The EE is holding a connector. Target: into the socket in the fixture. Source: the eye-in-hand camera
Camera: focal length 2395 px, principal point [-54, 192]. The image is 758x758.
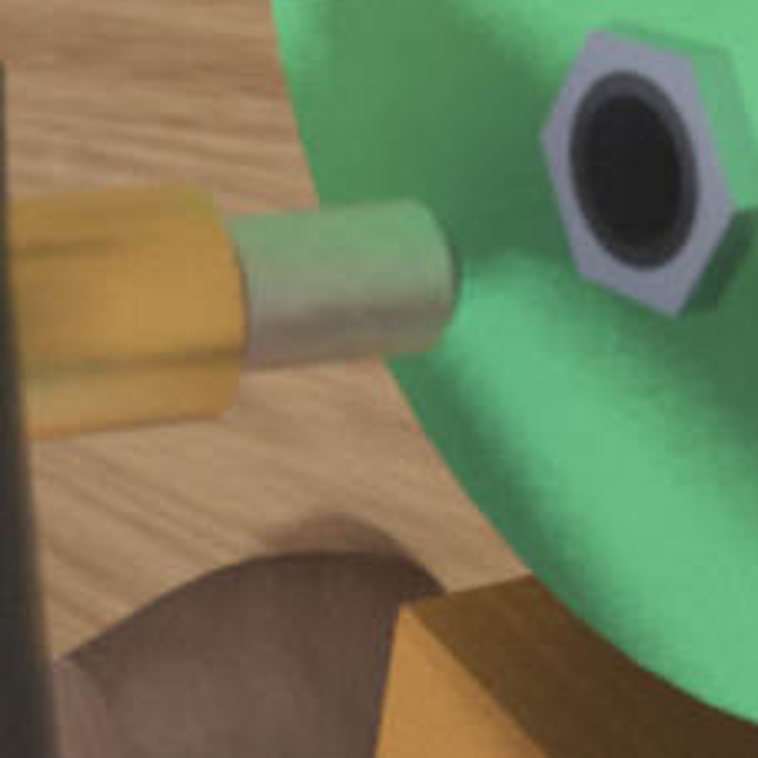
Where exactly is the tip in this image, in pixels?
[434, 273]

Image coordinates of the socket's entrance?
[632, 170]

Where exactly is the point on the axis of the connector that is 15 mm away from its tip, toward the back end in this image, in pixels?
[176, 301]

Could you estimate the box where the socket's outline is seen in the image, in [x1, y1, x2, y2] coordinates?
[584, 94, 683, 246]

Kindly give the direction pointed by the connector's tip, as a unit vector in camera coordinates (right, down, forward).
[0.95, -0.09, 0.29]

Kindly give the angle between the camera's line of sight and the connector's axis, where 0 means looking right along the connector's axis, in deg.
62

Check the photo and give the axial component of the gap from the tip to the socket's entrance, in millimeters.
13.8

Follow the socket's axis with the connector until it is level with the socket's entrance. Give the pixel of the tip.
[643, 235]

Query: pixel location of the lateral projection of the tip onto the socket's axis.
[422, 205]

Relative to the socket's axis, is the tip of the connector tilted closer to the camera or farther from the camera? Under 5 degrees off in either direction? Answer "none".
none

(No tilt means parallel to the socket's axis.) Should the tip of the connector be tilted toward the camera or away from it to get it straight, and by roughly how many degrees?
Away from the camera, 4°

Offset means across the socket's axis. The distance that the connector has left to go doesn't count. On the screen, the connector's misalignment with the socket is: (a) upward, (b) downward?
(b) downward

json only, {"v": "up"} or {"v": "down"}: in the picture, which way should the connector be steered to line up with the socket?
{"v": "up"}
